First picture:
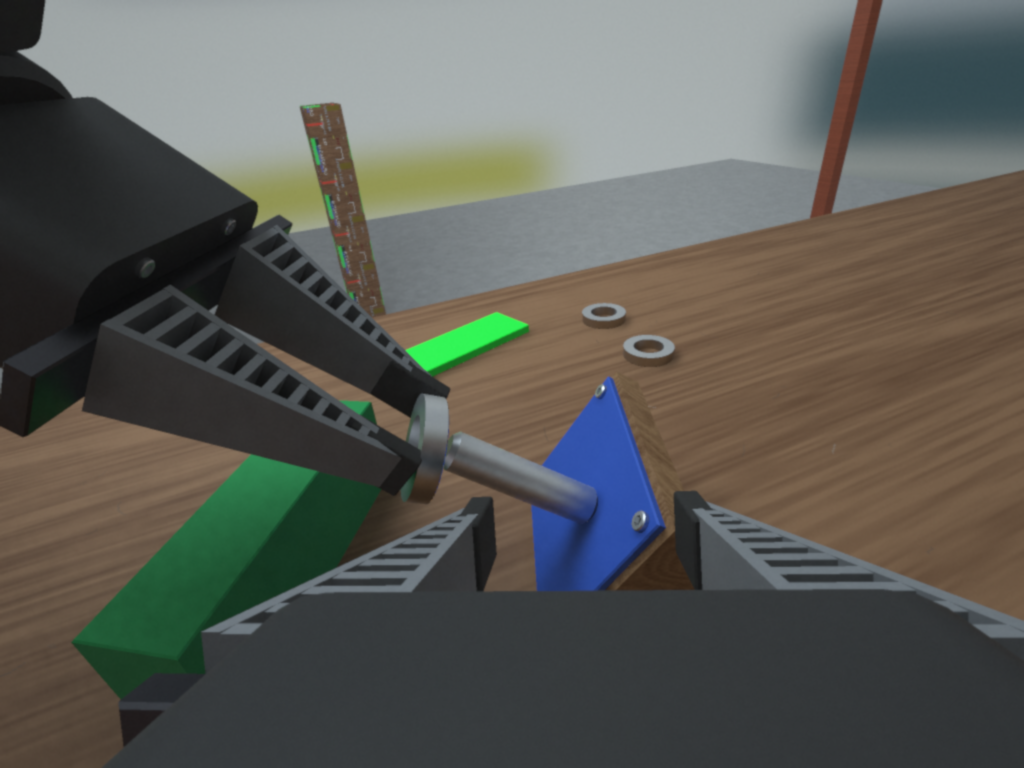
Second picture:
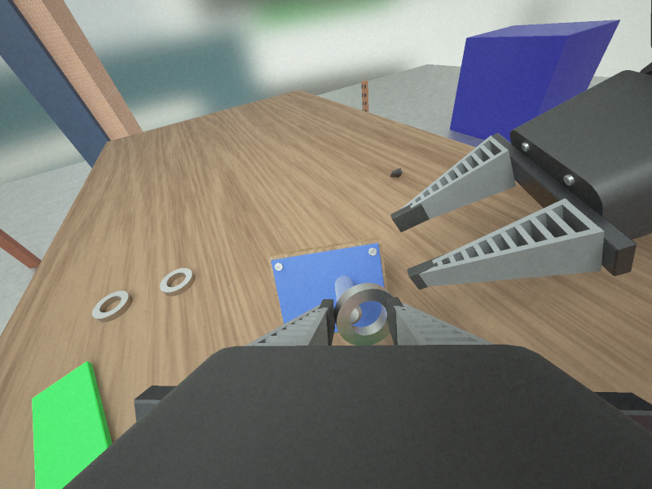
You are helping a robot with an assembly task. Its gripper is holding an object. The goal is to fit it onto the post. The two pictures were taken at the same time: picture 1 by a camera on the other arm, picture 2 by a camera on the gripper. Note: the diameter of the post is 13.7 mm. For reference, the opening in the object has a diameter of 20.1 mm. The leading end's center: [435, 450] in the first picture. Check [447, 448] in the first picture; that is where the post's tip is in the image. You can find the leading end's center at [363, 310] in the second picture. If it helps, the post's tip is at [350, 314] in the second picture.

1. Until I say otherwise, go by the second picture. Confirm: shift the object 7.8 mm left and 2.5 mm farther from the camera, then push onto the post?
No. Swing the object's back end 8° left and 11° closer to the camera, pivoting on its leading end. Then make that move, and slide it straight on.
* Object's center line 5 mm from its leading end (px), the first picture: [419, 447]
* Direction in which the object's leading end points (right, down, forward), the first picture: [0.93, 0.18, 0.32]
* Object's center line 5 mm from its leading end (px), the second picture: [367, 316]
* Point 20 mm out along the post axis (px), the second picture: [353, 332]
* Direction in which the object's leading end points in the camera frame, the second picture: [-0.19, -0.29, 0.94]
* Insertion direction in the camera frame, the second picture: [0.01, -0.16, 0.99]
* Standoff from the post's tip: 5.0 mm
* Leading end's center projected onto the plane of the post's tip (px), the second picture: [362, 307]
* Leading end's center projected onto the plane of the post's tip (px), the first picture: [449, 456]
